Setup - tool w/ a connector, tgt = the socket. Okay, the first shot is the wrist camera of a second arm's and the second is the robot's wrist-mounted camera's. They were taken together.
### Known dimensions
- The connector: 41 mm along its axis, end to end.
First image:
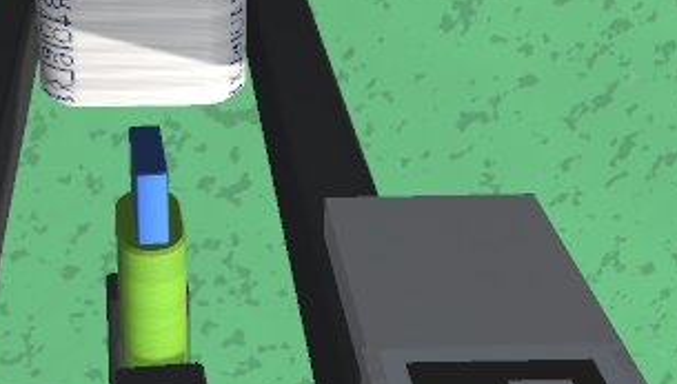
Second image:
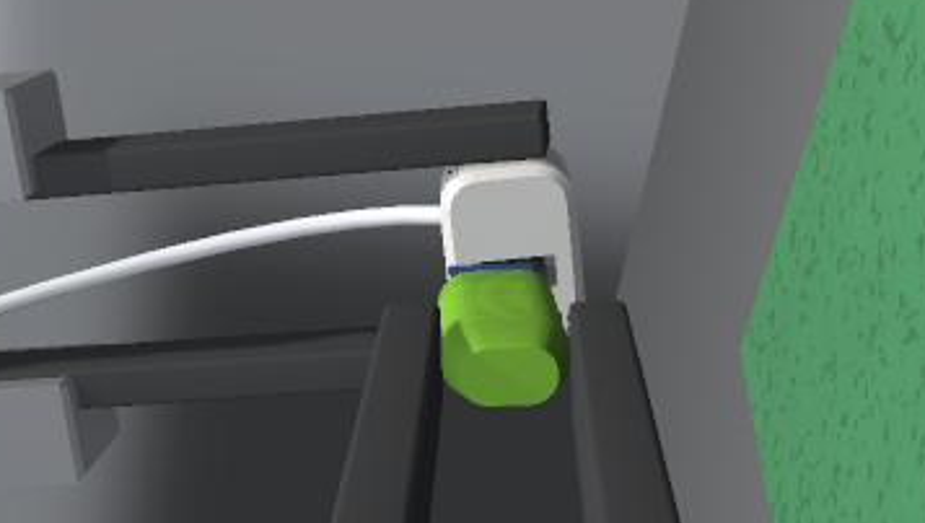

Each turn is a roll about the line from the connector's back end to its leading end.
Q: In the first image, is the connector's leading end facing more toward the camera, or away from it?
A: toward

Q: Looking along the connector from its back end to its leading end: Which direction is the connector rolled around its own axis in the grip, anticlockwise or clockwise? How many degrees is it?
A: 0°
